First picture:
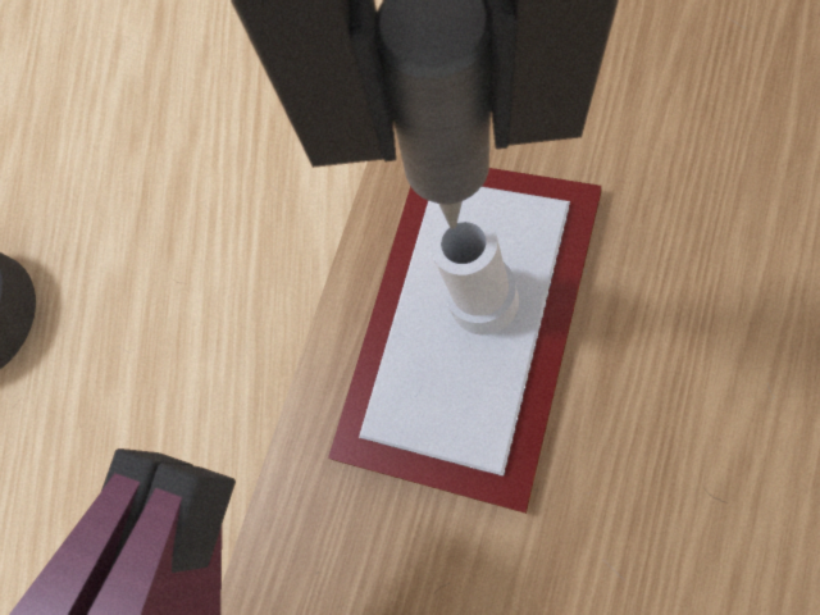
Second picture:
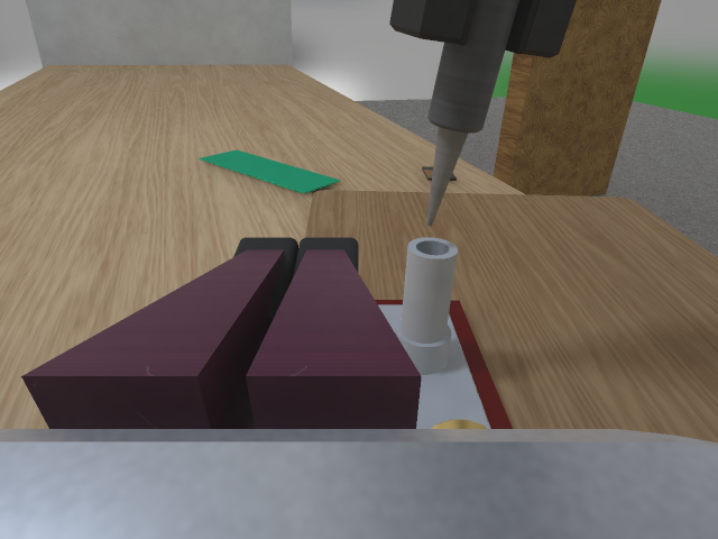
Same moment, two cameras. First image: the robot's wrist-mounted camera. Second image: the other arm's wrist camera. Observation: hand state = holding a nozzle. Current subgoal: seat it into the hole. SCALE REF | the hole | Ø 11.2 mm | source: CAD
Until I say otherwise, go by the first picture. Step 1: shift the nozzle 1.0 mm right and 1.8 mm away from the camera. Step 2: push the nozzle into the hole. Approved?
No. That move goes the wrong way. Tilt the nozzle's back end 5° left and 5° away from the camera, pivoting on its lower end. Move the nozzle 1.0 mm right and 1.8 mm toward the camera. Then guide it straight in.
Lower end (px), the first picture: (452, 224)
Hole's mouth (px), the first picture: (463, 242)
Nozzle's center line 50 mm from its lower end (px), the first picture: (442, 124)
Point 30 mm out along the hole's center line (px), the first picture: (444, 187)
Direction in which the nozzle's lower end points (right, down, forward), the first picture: [0.09, 0.25, 0.96]
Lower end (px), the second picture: (429, 225)
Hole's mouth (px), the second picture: (432, 247)
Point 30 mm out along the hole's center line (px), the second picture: (442, 159)
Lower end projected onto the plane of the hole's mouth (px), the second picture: (426, 246)
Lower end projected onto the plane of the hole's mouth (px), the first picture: (457, 237)
